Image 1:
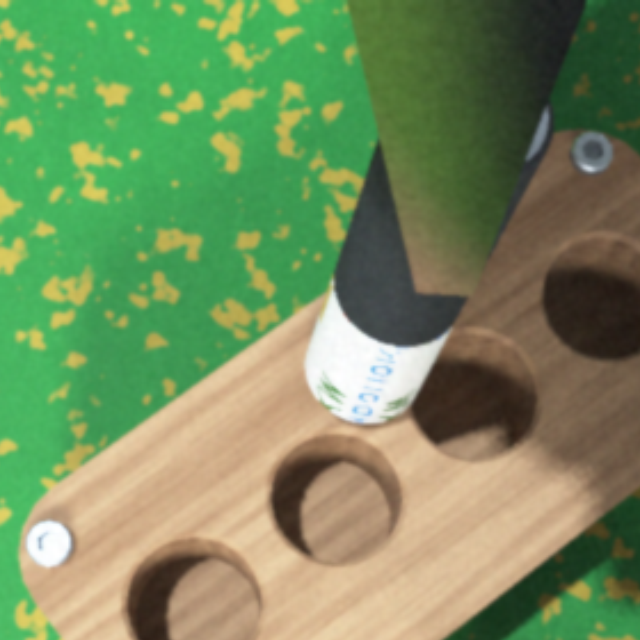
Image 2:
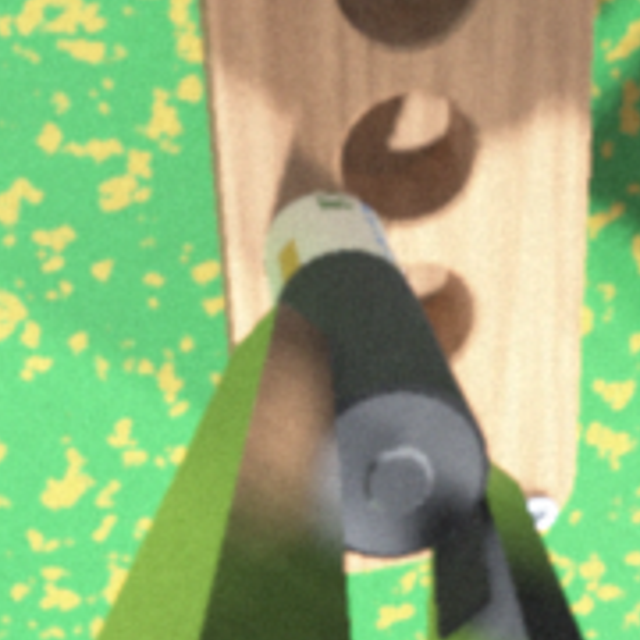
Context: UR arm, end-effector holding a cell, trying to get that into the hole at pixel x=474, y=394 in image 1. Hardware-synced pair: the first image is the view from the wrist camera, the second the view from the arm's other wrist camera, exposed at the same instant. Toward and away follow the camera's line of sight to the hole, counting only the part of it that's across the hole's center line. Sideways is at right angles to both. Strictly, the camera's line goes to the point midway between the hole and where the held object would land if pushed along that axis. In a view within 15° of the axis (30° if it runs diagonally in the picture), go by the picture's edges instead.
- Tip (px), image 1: (362, 370)
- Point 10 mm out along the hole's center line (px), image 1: (489, 368)
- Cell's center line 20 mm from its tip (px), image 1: (398, 286)
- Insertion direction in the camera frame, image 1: [-0.08, 0.13, 0.99]
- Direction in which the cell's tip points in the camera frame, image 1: [-0.18, 0.27, 0.95]
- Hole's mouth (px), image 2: (410, 160)
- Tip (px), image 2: (325, 252)
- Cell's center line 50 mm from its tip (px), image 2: (396, 475)
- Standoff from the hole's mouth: 1.3 mm
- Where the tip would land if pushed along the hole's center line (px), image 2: (323, 247)
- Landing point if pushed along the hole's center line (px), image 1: (361, 373)

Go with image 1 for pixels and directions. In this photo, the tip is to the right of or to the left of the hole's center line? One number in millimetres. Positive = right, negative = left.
-13.8

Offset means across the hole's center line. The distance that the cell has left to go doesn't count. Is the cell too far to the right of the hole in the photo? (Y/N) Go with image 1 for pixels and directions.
N

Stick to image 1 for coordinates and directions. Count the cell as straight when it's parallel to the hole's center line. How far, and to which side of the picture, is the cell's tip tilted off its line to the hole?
2° to the left

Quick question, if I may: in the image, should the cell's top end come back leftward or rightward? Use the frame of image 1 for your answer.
It should come back 2° leftward.

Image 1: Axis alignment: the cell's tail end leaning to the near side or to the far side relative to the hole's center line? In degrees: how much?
Far side, 10 degrees

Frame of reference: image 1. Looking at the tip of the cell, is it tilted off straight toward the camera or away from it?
Toward
